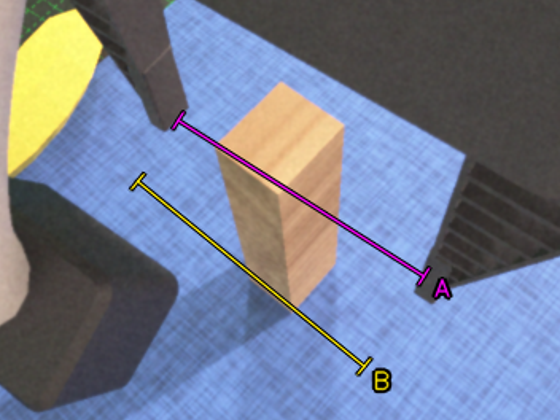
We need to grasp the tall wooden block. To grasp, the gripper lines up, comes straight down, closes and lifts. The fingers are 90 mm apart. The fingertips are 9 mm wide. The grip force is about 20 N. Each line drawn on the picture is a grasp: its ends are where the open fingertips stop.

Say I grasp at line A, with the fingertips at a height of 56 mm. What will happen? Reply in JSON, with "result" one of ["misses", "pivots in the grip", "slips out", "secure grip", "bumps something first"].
{"result": "secure grip"}
